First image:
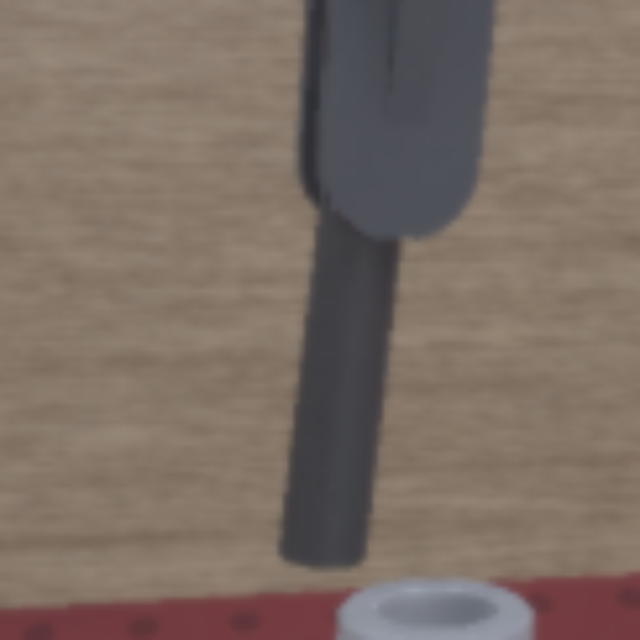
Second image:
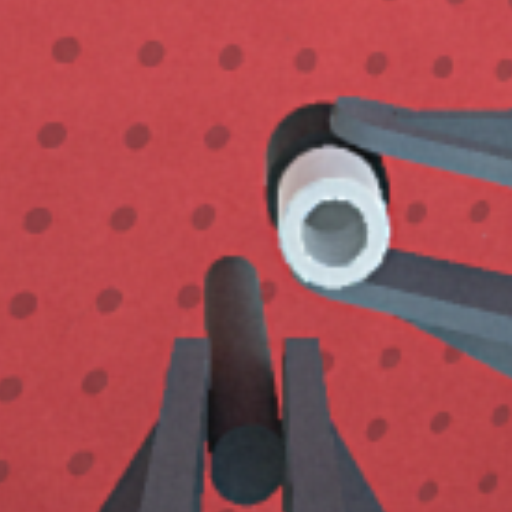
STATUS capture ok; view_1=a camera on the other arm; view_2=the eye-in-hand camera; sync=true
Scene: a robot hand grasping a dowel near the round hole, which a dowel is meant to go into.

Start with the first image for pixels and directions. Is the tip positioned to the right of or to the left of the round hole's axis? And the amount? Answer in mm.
left, 8 mm
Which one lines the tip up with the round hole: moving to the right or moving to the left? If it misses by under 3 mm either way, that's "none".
right
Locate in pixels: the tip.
(322, 554)
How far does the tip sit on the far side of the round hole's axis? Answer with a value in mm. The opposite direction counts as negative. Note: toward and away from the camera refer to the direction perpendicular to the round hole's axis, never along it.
10
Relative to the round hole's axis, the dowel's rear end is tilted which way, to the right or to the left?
right
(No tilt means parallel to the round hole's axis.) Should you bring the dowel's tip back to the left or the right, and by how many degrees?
The right, 5°
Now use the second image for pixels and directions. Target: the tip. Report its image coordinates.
(231, 283)
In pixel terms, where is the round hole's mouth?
(334, 234)
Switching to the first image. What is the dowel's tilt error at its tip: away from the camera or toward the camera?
The tip is off by 3° away from the camera.
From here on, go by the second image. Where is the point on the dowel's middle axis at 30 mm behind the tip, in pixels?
(245, 434)
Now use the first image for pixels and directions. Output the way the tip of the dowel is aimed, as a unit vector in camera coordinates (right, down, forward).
[-0.11, 0.99, -0.05]
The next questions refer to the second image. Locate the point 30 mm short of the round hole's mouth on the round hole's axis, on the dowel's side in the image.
(359, 391)
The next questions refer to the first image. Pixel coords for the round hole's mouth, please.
(436, 606)
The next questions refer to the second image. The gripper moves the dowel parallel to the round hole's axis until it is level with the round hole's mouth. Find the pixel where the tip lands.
(231, 281)
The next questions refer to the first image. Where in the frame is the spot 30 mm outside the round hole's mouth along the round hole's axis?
(449, 146)
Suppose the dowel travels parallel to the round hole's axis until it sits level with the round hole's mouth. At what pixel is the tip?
(321, 560)
